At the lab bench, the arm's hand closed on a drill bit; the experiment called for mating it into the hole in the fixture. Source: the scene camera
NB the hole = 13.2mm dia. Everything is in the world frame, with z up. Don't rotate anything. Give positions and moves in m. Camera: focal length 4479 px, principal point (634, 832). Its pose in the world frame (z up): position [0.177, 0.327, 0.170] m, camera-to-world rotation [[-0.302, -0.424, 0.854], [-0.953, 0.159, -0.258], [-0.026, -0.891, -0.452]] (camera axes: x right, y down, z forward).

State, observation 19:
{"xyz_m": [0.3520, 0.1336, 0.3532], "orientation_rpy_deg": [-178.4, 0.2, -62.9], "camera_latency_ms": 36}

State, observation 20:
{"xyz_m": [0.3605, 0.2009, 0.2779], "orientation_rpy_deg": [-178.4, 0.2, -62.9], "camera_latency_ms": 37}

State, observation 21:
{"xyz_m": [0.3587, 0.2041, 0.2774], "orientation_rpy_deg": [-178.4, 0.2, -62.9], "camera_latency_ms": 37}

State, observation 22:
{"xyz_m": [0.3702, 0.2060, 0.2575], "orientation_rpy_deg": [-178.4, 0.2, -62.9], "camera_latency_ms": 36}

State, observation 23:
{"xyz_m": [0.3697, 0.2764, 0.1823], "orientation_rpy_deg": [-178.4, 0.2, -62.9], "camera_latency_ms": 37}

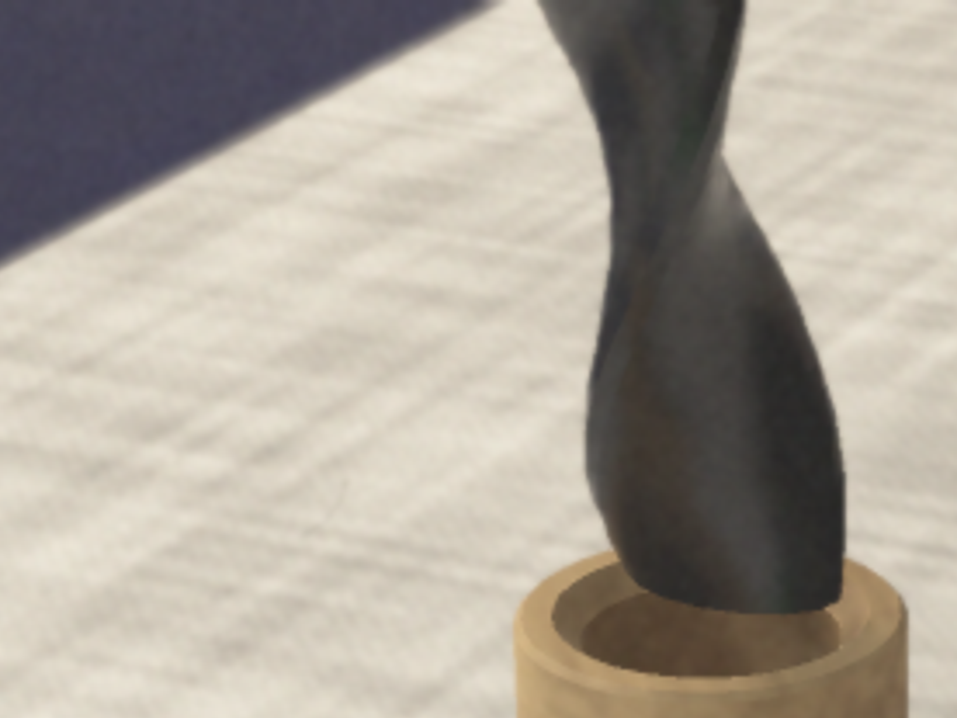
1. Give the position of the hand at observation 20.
[0.3605, 0.2009, 0.2779]

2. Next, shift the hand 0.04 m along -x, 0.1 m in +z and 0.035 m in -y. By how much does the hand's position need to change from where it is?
[-0.0400, -0.0350, 0.1000]
